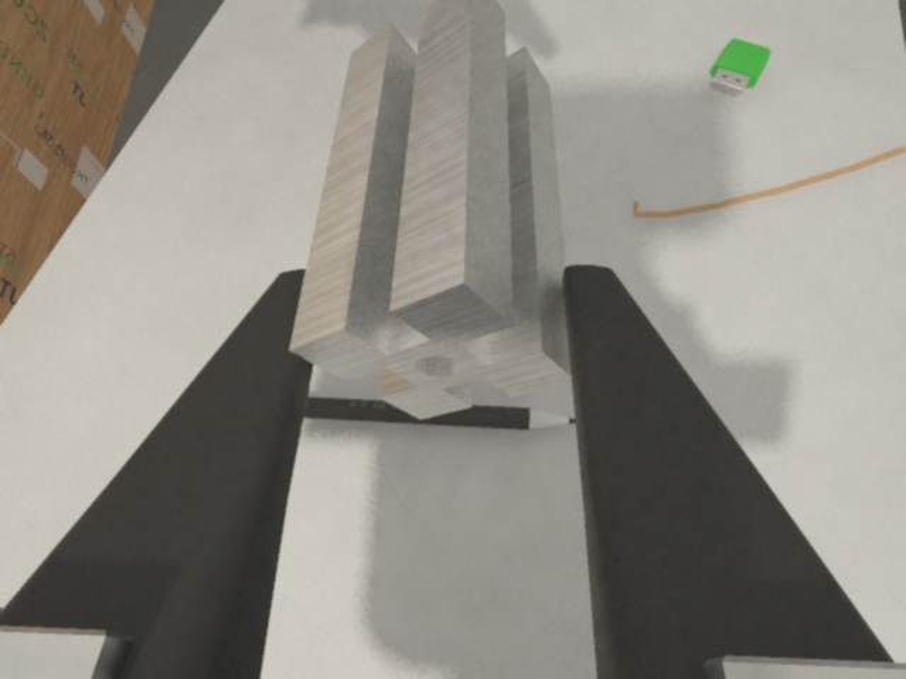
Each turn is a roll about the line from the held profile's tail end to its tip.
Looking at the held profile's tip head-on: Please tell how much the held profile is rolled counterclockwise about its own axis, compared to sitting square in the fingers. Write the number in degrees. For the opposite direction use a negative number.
-32.0
